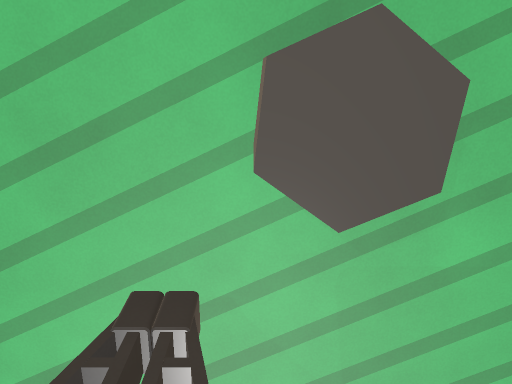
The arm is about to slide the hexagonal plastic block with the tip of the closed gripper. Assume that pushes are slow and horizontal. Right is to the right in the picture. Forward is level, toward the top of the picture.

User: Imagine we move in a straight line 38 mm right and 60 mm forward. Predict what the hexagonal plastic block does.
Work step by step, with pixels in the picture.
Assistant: The push goes from [166, 311] to [304, 102].
In the picture, it goes mostly up.
The center of mass is at [342, 118]. Projected to the push's height, it's at [346, 120].
The push's line passes left of the center of mass.
Pushing up, left of the center of mass, turns it clockwise.
Answer: It slides, and turns clockwise by about 25° (seen from above).
